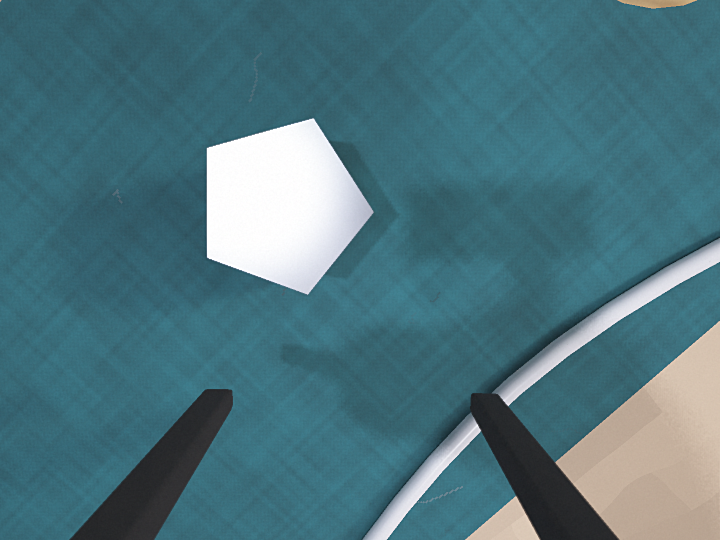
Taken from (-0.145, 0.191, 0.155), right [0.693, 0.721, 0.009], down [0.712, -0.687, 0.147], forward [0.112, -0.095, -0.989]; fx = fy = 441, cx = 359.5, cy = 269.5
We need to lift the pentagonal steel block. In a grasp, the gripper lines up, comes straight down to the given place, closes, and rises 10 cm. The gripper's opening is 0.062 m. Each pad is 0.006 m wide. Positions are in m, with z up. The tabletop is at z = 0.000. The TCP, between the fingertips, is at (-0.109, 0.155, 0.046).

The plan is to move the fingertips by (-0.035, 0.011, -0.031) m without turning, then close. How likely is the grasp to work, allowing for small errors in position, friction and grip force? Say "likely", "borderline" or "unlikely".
borderline

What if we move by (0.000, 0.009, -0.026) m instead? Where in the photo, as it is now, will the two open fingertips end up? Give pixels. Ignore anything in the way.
(274, 344) and (469, 347)

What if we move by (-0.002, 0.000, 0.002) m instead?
(224, 397) and (466, 400)

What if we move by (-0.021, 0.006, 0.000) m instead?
(187, 326) and (431, 330)

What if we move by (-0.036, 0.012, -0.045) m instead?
(216, 249) and (394, 252)

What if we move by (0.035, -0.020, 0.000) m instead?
(275, 532) and (501, 535)

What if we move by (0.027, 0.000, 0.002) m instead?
(305, 472) and (540, 475)
